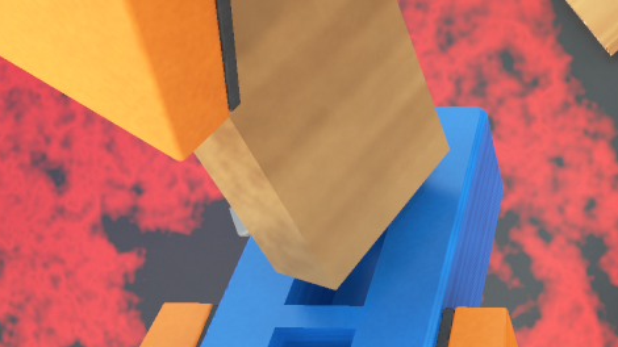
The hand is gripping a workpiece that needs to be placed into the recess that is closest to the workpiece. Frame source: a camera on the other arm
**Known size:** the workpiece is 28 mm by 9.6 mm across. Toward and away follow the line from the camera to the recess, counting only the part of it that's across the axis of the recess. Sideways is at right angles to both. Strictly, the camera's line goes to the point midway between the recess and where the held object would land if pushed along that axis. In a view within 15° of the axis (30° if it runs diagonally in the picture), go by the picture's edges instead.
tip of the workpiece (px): (368,209)
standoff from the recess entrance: 4 mm
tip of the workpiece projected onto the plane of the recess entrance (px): (376,228)

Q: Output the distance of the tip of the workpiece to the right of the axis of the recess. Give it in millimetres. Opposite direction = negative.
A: +3

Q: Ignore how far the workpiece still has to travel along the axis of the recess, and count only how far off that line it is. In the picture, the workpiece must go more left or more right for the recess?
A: More left

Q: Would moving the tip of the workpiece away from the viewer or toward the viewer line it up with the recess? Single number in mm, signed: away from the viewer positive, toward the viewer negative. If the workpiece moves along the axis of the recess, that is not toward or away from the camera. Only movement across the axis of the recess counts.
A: +2

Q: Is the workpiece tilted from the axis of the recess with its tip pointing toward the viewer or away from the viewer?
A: toward

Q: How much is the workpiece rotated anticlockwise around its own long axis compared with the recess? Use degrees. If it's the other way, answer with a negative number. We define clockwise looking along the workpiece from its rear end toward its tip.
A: -20.6

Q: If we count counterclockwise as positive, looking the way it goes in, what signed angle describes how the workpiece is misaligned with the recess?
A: -20.6°

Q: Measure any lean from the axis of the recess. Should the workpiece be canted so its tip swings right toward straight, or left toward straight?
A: Left
